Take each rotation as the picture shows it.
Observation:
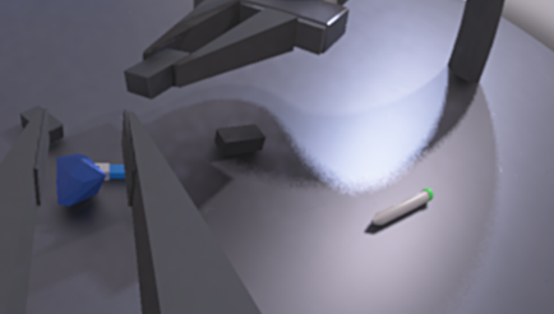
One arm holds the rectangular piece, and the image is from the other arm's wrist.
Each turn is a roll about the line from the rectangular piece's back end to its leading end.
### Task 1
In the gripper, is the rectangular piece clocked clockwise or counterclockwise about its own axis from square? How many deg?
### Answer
counterclockwise, 7 deg

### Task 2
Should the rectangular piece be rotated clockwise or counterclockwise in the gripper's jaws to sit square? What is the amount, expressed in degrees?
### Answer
clockwise, 7 deg
